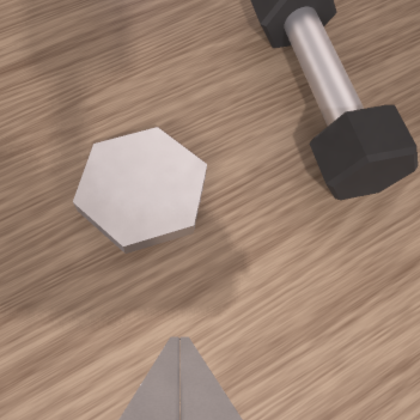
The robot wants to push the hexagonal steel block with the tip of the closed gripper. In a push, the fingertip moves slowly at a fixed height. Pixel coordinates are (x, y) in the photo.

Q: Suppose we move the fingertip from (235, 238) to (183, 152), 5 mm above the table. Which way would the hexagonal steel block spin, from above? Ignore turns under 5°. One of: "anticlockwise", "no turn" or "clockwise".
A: anticlockwise
